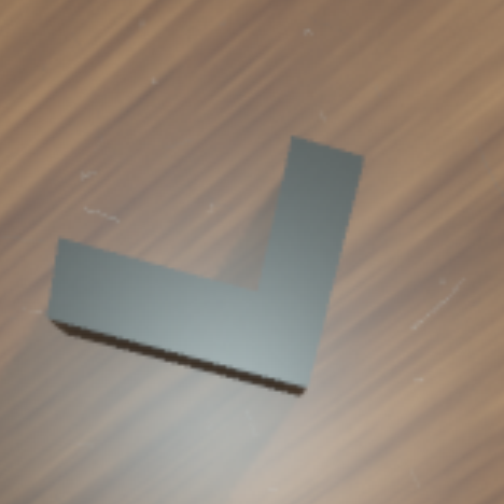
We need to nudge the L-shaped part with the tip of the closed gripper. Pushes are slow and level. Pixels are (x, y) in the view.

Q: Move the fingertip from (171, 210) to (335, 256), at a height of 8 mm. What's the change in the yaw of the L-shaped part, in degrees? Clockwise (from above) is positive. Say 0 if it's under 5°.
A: 21

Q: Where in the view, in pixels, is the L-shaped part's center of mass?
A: (226, 296)

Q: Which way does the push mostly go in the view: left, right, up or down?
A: right
